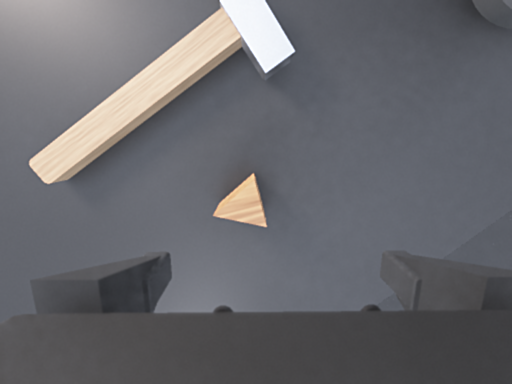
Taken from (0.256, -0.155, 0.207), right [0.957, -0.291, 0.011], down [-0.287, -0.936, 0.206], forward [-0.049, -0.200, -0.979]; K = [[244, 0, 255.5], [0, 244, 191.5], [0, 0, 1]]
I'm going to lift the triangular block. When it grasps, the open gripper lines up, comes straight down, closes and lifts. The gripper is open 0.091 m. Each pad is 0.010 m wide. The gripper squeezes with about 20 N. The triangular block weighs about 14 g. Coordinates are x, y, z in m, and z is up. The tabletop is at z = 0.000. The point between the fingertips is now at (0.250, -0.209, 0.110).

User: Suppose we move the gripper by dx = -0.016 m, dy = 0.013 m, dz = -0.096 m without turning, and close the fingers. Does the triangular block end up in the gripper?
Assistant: Yes.

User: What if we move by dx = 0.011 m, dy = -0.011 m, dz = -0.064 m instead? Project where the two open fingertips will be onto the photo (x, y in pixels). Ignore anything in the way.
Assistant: (222, 229) and (352, 229)

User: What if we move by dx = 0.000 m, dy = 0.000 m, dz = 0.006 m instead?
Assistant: (166, 273) and (388, 271)

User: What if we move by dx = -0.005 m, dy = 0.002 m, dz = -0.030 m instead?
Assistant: (180, 238) and (344, 237)

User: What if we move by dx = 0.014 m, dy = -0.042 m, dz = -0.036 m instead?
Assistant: (237, 289) and (385, 288)

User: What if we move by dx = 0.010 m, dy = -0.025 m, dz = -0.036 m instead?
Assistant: (221, 267) and (373, 266)

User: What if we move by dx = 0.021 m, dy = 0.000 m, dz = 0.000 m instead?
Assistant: (217, 252) and (427, 251)

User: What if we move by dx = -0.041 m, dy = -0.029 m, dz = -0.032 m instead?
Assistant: (142, 300) and (295, 299)
